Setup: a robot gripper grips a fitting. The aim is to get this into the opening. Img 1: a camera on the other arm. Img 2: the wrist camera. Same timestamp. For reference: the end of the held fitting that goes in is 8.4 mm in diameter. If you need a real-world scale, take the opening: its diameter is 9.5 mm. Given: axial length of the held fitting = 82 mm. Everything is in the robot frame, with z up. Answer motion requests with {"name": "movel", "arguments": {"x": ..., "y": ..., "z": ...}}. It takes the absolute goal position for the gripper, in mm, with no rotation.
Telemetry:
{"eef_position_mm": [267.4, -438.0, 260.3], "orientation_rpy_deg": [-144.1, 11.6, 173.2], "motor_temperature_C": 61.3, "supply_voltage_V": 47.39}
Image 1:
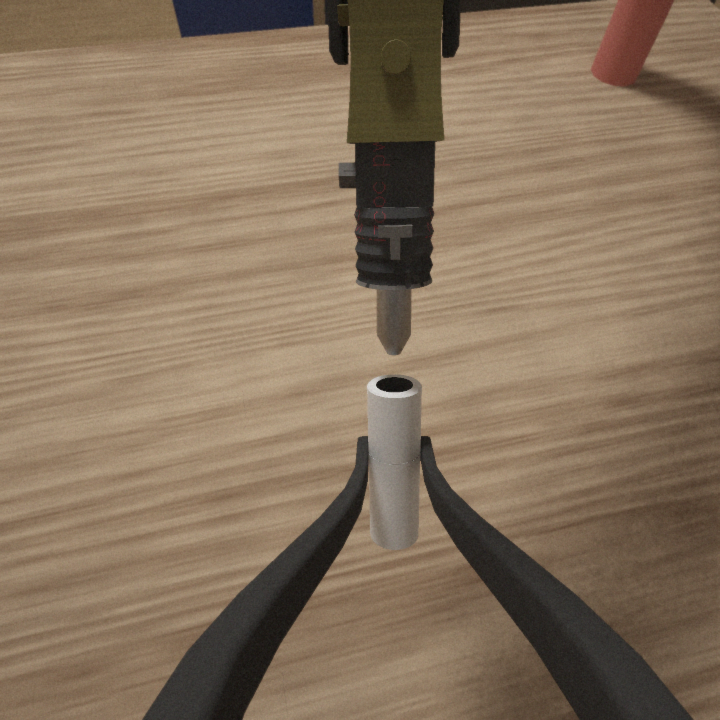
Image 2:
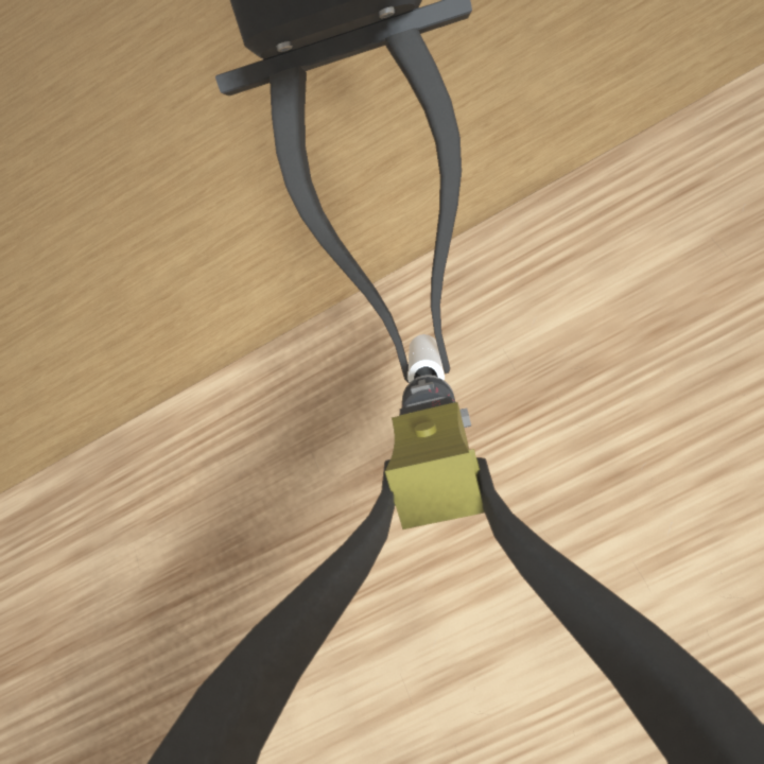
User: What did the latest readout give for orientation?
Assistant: [-144.1, 11.6, 173.2]

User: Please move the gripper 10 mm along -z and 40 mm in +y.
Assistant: {"name": "movel", "arguments": {"x": 267.4, "y": -398.0, "z": 250.3}}
